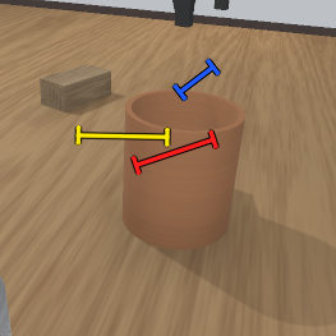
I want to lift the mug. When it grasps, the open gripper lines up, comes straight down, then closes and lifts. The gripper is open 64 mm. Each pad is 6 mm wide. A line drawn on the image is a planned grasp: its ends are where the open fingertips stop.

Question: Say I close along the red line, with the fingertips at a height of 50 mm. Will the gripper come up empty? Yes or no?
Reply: Yes
